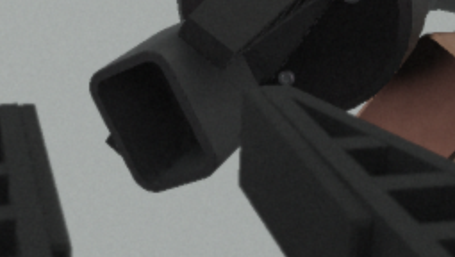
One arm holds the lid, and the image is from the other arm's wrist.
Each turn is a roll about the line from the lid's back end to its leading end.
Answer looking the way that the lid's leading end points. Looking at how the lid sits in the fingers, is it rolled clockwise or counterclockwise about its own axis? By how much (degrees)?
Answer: 28° counterclockwise
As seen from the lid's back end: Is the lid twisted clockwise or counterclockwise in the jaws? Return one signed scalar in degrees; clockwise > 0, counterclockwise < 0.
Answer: -28
